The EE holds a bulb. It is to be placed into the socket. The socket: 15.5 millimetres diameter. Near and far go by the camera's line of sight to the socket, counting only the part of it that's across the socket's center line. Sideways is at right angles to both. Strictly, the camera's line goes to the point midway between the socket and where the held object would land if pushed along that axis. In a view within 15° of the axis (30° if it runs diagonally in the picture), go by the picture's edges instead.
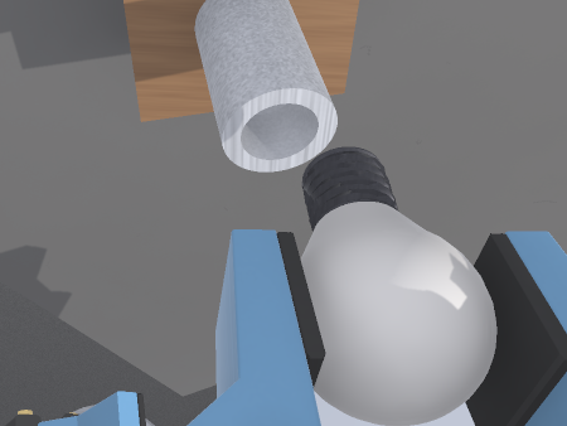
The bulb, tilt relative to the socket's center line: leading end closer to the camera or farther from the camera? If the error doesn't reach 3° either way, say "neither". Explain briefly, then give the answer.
If it were straight, the bulb would be seen about 52° from end-on
It's seen about 43° from end-on
Its back end leans 52 - 43 = 9° closer to the camera, so its leading end points farther from the camera
So: farther
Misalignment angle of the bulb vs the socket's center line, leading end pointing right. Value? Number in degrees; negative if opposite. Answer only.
4
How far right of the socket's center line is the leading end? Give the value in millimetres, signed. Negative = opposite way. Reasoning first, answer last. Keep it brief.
Leading end at (341, 175), socket at (279, 132)
Gap along the axis ≈ 18.5 mm
Pushed straight in, it lands at (313, 104)
Its miss has a component of 41.6 px right
Scale that way ≈ 5.3 px/mm
Offset = 41.6 / 5.3 = 7.8 mm
So: 7.8
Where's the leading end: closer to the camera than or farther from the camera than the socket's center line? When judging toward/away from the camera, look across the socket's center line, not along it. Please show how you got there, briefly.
Leading end at (341, 175), socket at (279, 132)
Gap along the axis ≈ 18.5 mm
Pushed straight in, it lands at (313, 104)
Its miss has a component of 14.9 px closer to the camera
Scale that way ≈ 3.54 px/mm
Offset = 14.9 / 3.54 = 4.2 mm
So: closer
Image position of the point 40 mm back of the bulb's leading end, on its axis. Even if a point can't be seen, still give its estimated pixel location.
(400, 380)
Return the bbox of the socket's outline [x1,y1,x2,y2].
[240, 103, 318, 159]
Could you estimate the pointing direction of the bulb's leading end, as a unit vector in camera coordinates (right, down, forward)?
[0.06, -0.65, 0.76]
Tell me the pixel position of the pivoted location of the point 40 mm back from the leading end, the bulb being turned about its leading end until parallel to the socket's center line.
(430, 398)
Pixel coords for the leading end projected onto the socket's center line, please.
(302, 203)
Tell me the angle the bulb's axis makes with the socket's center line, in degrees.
10°
